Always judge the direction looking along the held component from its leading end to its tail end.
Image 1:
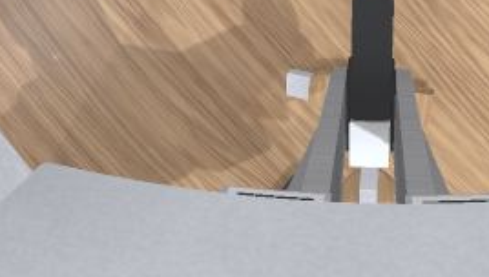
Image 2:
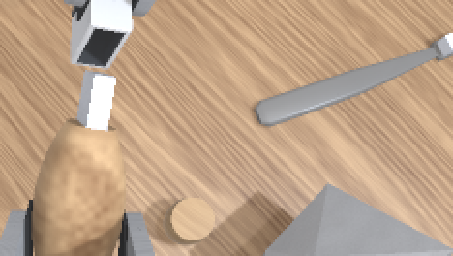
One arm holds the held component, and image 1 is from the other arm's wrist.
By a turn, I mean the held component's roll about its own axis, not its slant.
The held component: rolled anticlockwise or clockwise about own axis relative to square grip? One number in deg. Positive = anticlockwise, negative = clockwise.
10
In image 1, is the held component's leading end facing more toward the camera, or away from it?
toward
